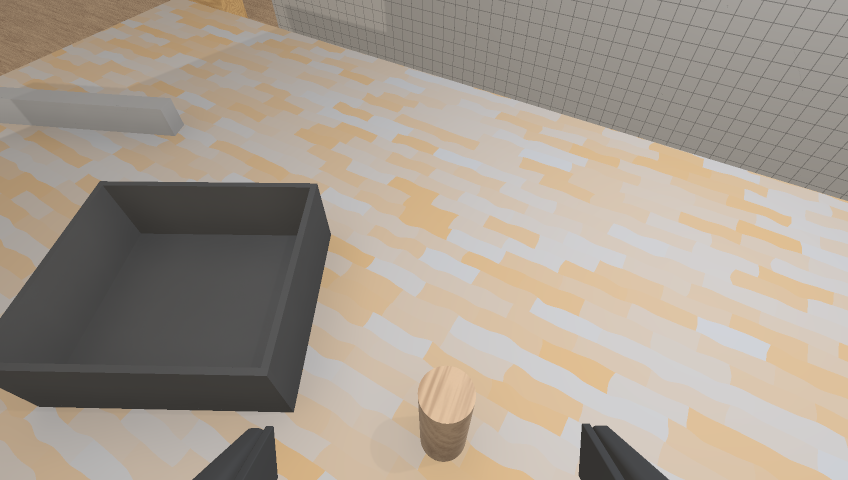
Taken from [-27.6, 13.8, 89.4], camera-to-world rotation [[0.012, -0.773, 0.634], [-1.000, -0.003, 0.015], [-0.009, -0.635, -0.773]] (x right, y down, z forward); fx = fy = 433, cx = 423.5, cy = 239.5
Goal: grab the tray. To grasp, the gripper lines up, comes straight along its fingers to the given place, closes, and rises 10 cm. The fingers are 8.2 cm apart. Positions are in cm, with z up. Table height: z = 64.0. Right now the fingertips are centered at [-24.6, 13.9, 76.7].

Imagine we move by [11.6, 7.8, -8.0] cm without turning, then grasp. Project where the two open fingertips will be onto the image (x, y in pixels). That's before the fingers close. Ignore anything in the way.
[226, 270] and [366, 269]

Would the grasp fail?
No.
